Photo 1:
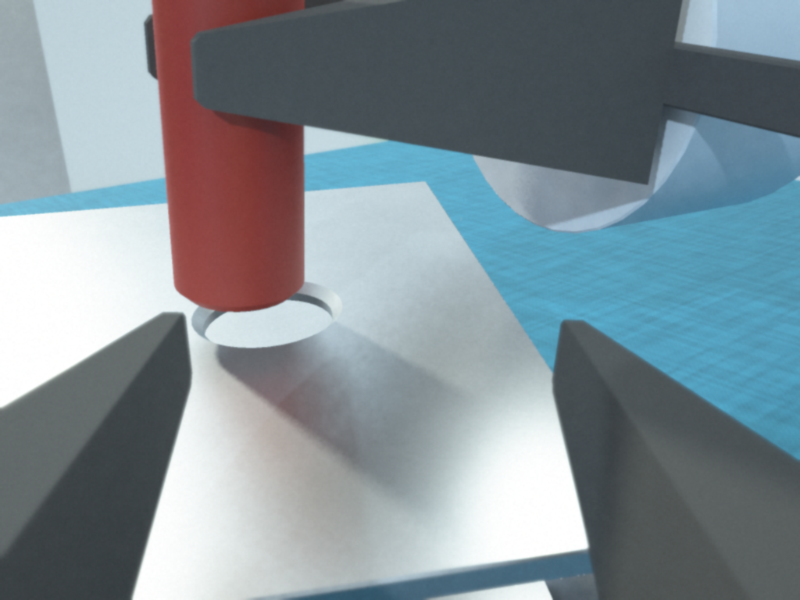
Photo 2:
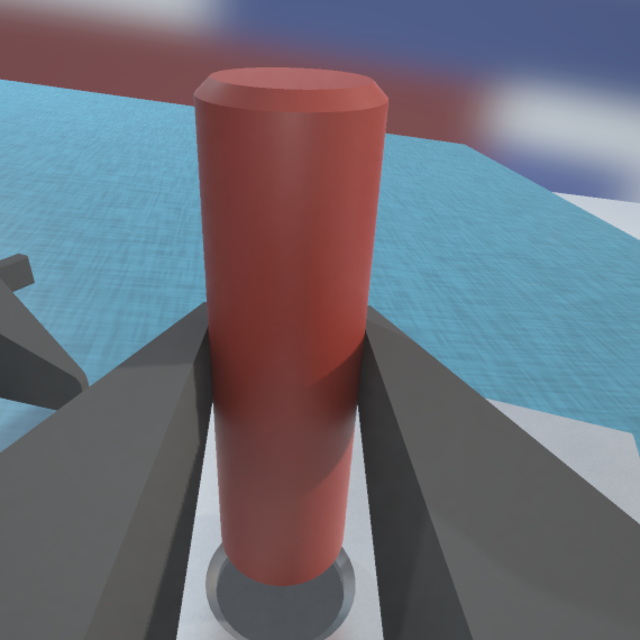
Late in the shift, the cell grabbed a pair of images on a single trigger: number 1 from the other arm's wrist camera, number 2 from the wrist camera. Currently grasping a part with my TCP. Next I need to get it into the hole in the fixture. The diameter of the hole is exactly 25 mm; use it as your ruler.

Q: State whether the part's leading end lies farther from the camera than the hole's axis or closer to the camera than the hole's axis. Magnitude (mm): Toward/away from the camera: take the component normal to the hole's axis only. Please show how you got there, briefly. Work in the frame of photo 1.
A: Photo 1: tip at (240, 289), hole at (267, 310)
Photo 2: tip at (282, 534), hole at (281, 576)
Let g be the gap along the axis, d the offset away from photo 1's camera, and s the offset to the right in photo 1
s ≈ -4.5 mm
In photo 1 it looks 4.6 mm out along the axis: 0.9 g + 0.44 d + 0.01 s = 4.6
In photo 2 it looks -0.2 mm across the axis (right is positive): 0.96 d - 0.29 s = -0.2
Solving: g = 5.9 mm, d = -1.6 mm
Answer: closer, 1.6 mm

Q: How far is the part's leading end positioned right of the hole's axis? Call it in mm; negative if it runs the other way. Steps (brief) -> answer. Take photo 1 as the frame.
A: Tip at (240, 289), hole at (267, 310)
Gap along the axis ≈ 5.9 mm
Pushed straight in, it lands at (244, 317)
Its miss has a component of 23.8 px left
Scale that way ≈ 5.28 px/mm
Offset = 23.8 / 5.28 = 4.5 mm
Answer: -4.5

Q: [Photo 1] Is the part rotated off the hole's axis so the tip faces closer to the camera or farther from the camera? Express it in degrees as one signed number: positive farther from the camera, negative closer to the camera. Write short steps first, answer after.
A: If it were straight, the part would be seen about 66° from end-on
It's seen about 66° from end-on
Its tail end leans 66 - 66 = 0°
Answer: 0

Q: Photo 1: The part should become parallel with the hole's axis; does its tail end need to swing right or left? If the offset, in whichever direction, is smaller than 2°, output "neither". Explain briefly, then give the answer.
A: Tip at (240, 289)
30 mm back along its center line: (234, 129)
If it were straight, that would be at (218, 130)
The difference has a component of 15.6 px right
At about 5.94 px/mm, that's 15.6 / 5.94 = 2.6 mm
Its tail end leans asin(2.6 / 30) = 5° that way, so its tip points left
Answer: left

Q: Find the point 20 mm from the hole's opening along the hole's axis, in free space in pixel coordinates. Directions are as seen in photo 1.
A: (255, 213)

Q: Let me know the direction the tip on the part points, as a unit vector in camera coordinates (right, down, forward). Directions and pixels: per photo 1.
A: [-0.05, 0.91, 0.41]

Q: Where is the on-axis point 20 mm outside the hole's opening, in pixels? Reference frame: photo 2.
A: (285, 498)

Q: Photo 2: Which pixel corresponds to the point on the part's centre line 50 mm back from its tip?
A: (287, 319)

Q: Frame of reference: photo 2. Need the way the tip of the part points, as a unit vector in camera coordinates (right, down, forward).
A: [-0.03, 0.88, 0.48]

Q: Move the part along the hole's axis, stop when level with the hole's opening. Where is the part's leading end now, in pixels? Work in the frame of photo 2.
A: (281, 555)

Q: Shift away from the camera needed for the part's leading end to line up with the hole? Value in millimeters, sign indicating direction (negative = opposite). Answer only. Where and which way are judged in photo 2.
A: -4.7

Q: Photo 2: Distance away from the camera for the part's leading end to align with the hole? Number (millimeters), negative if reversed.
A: -4.7

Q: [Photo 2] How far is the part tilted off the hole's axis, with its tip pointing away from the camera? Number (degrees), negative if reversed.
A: 5

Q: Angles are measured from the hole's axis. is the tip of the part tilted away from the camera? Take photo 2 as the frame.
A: yes

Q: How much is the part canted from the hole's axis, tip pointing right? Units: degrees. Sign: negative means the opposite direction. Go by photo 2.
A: 1
